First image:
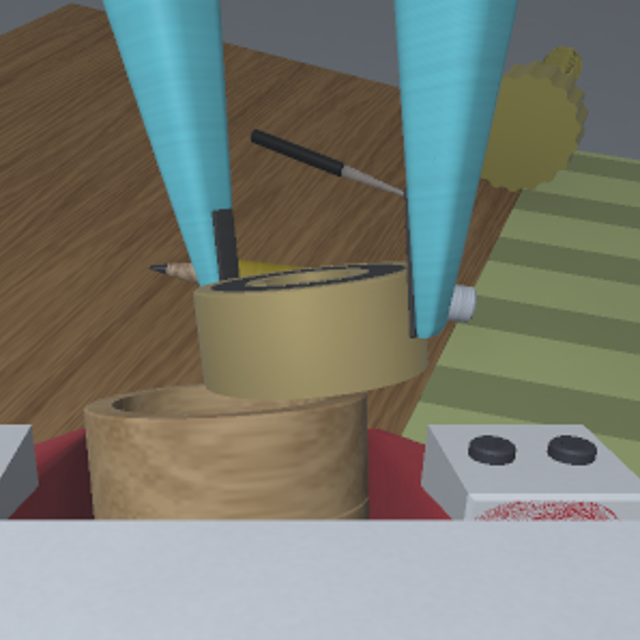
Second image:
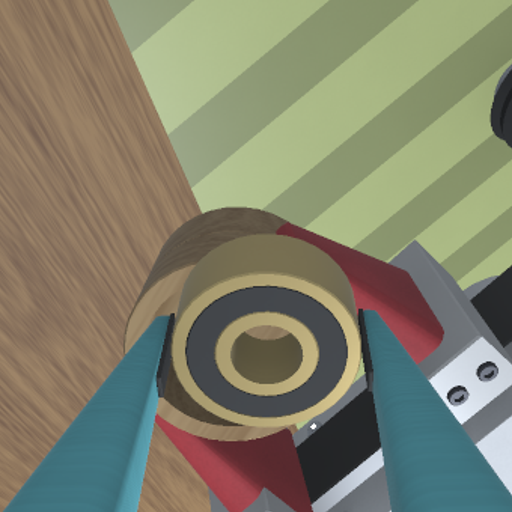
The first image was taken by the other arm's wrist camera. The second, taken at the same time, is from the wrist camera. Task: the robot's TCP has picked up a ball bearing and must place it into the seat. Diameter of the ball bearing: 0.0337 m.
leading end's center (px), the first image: (314, 371)
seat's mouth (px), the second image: (228, 356)
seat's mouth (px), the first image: (225, 396)
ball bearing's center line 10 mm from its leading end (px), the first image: (309, 305)
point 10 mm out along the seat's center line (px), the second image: (223, 381)
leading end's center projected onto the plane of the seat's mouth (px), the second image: (268, 306)
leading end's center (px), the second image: (267, 312)
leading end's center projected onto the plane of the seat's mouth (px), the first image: (314, 389)
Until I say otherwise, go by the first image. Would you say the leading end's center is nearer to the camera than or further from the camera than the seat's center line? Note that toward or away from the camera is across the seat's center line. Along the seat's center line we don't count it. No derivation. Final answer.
further
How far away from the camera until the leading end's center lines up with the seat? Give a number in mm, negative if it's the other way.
-2.8
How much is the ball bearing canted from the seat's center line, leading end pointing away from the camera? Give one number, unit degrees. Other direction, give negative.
6
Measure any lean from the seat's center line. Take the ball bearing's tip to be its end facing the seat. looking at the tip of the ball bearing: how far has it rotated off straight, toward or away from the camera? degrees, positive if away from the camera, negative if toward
+6°
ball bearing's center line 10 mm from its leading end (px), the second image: (267, 342)
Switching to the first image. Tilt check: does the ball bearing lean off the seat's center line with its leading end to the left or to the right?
right
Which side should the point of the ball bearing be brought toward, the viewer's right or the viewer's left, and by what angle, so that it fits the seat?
The viewer's left, 3°
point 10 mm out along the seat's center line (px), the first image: (221, 329)
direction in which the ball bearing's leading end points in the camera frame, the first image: [0.11, 0.94, 0.32]
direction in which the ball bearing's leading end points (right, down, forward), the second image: [-0.03, -0.52, 0.85]
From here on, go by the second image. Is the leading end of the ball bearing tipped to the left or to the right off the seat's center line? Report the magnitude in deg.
3° left
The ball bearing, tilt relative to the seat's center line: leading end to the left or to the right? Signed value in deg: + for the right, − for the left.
-3
